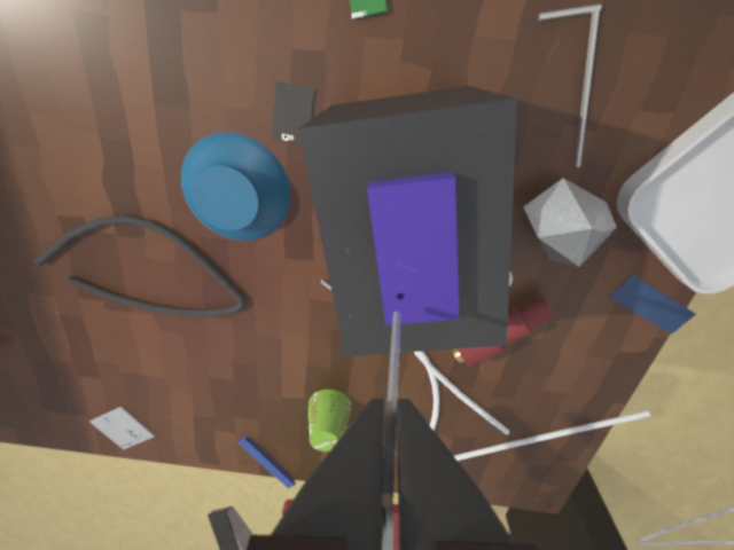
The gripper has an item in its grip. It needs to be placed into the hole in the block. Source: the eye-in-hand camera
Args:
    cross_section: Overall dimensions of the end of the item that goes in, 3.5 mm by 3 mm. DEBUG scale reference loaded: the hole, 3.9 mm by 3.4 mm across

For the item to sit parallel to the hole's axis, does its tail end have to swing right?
Yes
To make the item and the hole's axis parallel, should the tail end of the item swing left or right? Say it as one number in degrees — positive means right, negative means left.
2.7
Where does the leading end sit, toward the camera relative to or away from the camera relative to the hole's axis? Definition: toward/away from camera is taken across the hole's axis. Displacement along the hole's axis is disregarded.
Away
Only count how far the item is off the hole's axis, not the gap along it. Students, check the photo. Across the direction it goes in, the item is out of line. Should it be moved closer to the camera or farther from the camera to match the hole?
Closer
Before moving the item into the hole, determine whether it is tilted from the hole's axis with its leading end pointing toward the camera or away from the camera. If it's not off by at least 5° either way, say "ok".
ok
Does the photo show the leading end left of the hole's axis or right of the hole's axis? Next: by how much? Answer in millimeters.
1.8 mm left
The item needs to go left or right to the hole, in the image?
Right
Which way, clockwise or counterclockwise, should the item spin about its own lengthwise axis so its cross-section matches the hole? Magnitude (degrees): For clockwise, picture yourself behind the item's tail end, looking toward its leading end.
Unclear from this view: probably between 17.0° clockwise and 22.0° counterclockwise. A closer look or another angle would help.
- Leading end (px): (397, 314)
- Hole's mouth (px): (400, 296)
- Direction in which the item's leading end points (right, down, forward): [0.10, -0.46, 0.88]
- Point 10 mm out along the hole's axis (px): (401, 309)
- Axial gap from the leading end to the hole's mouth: 10.8 mm
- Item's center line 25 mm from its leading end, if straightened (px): (398, 353)
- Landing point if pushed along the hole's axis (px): (396, 300)
